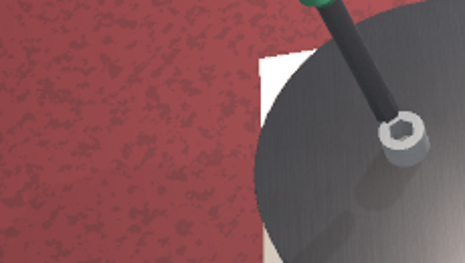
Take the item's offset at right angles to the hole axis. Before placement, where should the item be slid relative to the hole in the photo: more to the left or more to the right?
It should be slid more to the right.
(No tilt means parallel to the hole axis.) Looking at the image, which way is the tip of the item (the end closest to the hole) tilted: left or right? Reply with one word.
right
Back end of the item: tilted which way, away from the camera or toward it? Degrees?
Away from the camera, 18°
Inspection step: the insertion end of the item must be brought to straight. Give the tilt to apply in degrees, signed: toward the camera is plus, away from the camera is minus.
-18°
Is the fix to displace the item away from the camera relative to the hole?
No
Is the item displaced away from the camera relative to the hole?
Yes
